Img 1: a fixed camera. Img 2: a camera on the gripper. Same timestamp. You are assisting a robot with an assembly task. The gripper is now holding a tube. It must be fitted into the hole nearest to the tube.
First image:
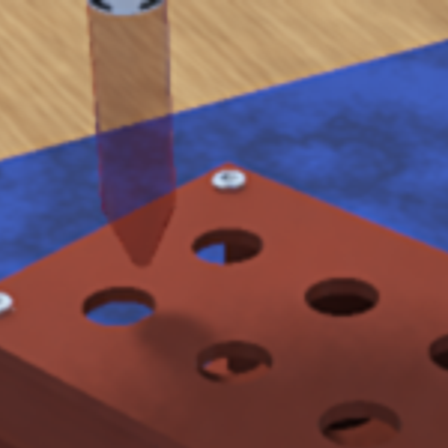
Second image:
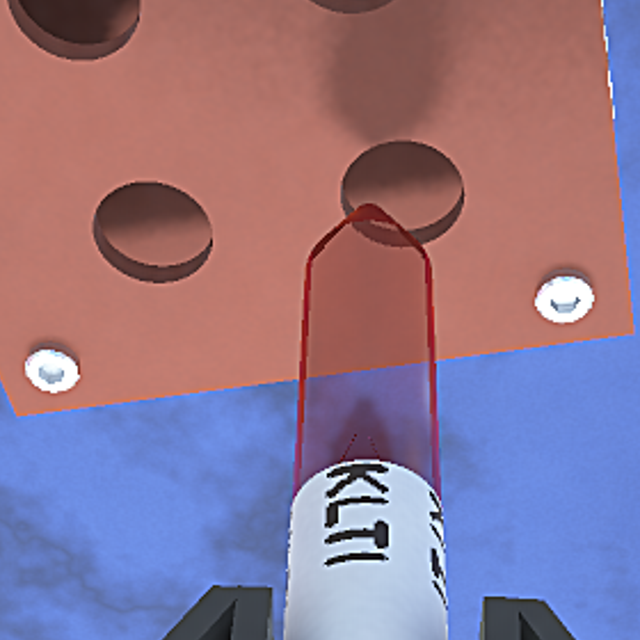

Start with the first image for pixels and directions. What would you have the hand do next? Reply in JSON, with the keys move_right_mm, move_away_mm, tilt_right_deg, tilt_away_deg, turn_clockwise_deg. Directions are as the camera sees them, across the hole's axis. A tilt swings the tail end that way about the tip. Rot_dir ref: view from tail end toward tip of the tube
{"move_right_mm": -3.4, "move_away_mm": 0.9, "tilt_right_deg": 0, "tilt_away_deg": 4, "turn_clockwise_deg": 0}
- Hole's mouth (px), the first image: (119, 305)
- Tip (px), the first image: (141, 262)
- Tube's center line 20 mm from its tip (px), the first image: (133, 122)
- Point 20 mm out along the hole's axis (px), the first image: (108, 166)
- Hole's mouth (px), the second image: (402, 195)
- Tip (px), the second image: (368, 216)
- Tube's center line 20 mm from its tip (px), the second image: (367, 368)
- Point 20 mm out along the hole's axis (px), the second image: (396, 351)
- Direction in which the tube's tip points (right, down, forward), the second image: [0.03, -0.70, 0.72]
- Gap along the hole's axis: 6.8 mm
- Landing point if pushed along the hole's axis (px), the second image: (371, 167)
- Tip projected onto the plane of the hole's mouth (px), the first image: (144, 307)
